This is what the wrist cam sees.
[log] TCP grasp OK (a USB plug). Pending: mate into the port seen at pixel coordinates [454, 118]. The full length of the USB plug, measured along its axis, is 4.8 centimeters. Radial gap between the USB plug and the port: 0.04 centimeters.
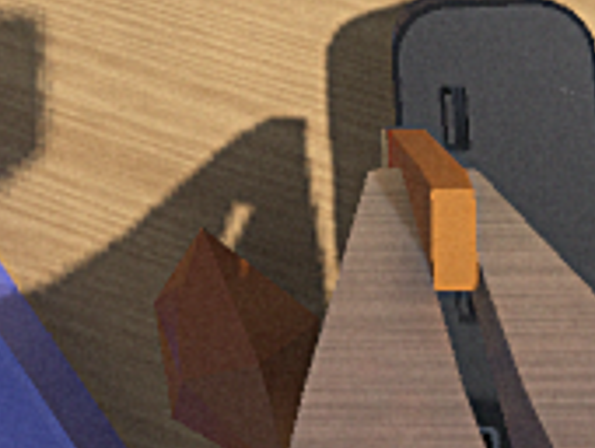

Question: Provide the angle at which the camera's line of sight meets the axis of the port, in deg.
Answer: 10°
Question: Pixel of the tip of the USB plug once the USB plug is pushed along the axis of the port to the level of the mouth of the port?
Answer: (394, 144)
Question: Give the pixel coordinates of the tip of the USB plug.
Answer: (394, 159)
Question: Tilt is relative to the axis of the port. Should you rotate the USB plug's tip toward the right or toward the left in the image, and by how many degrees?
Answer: Toward the right, 9°
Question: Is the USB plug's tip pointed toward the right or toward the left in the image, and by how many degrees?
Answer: Toward the left, 9°
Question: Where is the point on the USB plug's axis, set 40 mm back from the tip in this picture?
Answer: (440, 221)
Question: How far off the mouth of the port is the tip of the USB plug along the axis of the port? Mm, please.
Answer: Can't tell exactly from nearly end-on: probably 1 to 22 mm. A look from the side would settle it.
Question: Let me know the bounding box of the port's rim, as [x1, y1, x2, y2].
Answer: [438, 85, 470, 151]
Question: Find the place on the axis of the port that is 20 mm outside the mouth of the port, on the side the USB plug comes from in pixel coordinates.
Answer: (461, 138)
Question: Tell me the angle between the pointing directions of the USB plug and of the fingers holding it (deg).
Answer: 26°
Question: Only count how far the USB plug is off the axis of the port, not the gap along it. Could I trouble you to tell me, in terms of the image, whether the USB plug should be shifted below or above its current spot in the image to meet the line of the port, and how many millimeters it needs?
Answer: Above, 5 mm
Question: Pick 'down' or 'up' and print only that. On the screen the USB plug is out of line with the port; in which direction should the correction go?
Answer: up
